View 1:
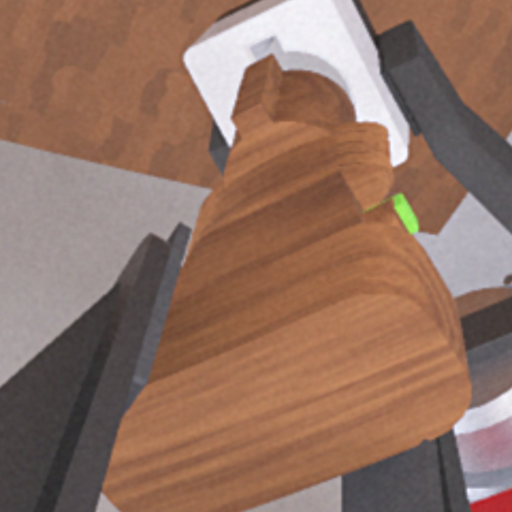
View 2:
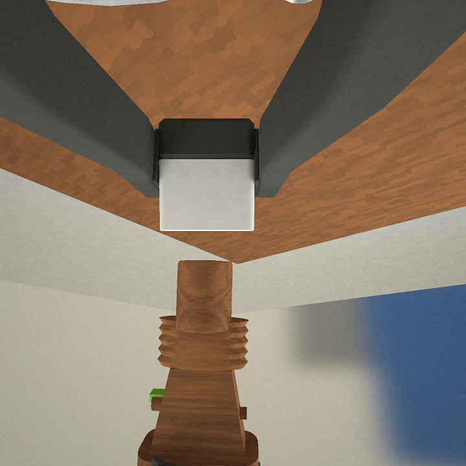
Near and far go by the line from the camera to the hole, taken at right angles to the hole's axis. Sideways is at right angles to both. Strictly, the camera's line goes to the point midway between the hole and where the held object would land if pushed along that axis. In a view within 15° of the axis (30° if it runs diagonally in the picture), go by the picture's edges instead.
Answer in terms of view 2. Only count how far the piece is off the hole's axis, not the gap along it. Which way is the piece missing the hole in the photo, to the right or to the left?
It's missing it to the left.

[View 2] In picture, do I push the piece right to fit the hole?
Yes

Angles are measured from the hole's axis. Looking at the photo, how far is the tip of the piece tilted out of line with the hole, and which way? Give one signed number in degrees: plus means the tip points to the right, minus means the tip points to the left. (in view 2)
2°

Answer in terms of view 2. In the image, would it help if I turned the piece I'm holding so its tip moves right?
No

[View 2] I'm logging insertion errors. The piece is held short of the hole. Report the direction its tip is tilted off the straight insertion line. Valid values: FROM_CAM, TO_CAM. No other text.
FROM_CAM

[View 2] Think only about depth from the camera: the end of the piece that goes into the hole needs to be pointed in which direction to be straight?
Toward the camera
